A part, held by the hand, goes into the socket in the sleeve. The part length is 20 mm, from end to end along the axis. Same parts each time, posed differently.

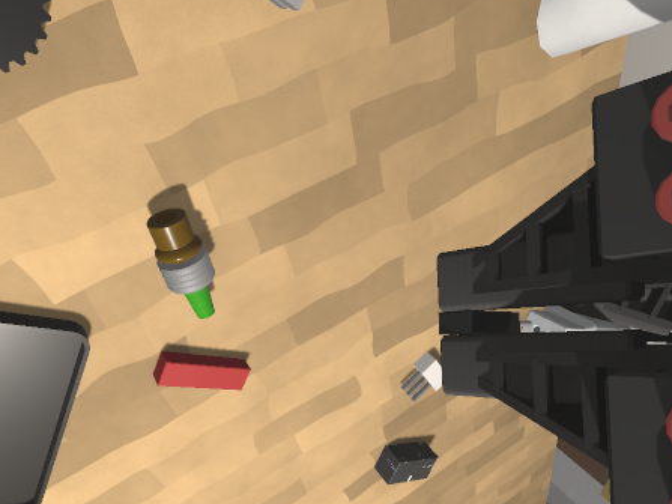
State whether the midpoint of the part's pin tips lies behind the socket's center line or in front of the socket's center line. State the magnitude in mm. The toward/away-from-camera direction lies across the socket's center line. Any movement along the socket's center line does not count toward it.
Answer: 1 mm in front

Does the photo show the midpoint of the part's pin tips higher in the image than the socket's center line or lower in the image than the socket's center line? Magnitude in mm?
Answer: 1 mm higher

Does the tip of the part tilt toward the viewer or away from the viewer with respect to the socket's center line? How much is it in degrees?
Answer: 1° toward

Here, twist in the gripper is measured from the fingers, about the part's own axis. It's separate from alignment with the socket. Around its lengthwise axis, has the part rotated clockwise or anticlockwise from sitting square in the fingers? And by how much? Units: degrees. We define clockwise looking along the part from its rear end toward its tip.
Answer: 0°
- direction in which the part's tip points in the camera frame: [0.78, 0.01, 0.63]
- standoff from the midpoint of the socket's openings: 8 mm

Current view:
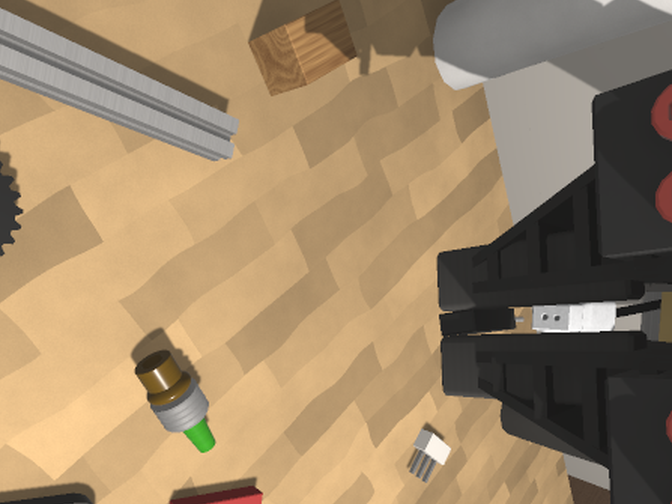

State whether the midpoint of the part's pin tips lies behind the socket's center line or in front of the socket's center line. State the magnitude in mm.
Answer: 3 mm in front

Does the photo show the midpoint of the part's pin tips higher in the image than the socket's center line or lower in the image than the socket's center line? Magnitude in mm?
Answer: 0 mm

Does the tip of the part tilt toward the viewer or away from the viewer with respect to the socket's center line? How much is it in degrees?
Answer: 0°

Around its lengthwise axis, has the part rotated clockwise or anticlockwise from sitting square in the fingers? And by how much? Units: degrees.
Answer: 5° anticlockwise
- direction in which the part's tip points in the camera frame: [0.71, -0.03, 0.70]
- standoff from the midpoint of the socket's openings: 24 mm

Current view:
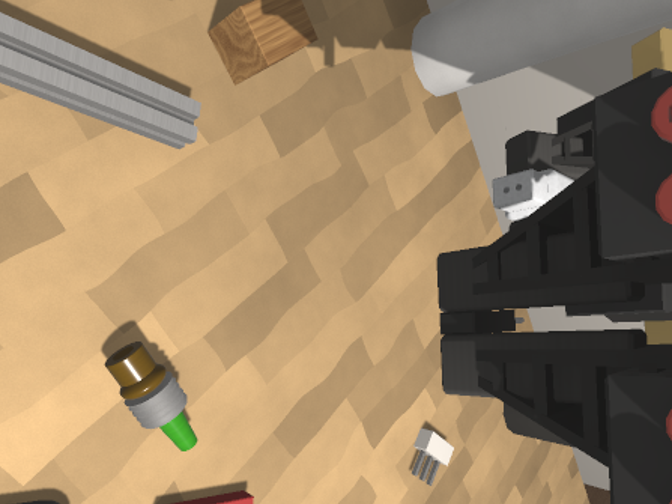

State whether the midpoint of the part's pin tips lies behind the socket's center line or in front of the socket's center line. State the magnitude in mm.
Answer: 11 mm in front

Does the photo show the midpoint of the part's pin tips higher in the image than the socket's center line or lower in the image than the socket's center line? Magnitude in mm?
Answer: 24 mm lower

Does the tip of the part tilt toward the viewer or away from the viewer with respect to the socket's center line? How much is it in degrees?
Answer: 0°

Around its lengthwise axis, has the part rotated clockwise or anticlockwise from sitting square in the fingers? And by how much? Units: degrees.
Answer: 0°
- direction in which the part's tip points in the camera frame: [0.71, -0.03, 0.70]
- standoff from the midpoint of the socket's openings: 9 mm

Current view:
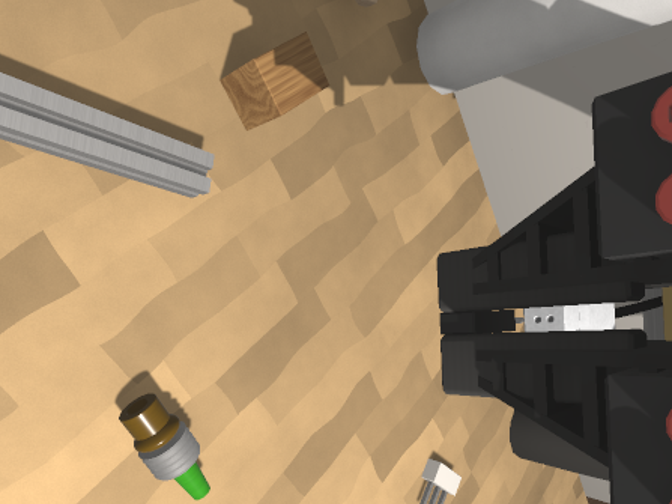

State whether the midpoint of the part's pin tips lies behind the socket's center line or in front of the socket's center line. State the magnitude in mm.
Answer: 0 mm

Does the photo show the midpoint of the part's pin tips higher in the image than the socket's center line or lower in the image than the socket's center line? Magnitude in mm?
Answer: 0 mm

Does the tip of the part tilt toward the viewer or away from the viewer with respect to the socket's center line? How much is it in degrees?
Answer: 0°

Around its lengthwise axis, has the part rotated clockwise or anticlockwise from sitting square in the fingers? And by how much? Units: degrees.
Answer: 0°
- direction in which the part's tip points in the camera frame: [0.71, -0.03, 0.70]
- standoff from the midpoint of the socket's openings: 13 mm

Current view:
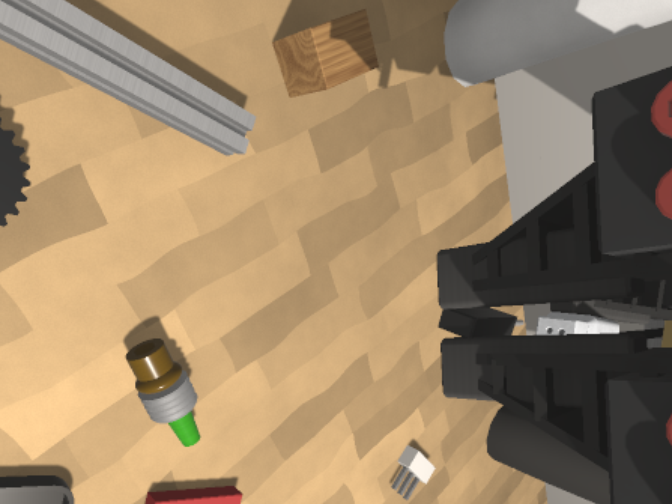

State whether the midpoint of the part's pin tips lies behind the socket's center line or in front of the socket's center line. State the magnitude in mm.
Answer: 1 mm in front

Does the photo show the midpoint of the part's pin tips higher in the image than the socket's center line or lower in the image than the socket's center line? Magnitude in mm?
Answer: 1 mm higher

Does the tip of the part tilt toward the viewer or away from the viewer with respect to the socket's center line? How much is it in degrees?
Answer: 0°

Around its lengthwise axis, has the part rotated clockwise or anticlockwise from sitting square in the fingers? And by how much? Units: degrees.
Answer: 21° clockwise
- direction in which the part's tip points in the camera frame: [0.71, -0.03, 0.70]
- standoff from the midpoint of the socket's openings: 24 mm
